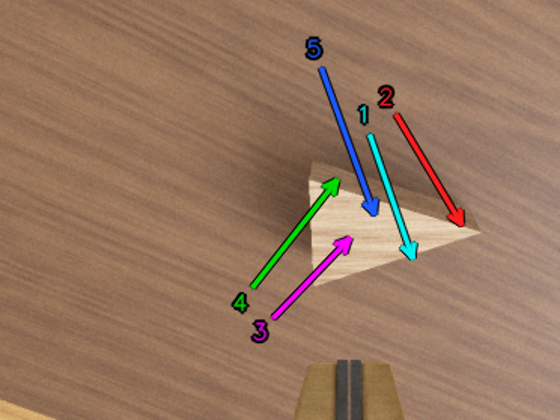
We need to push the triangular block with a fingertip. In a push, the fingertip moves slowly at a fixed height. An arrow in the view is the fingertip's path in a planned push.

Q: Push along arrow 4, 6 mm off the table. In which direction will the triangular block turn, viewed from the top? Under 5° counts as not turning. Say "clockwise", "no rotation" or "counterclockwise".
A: clockwise
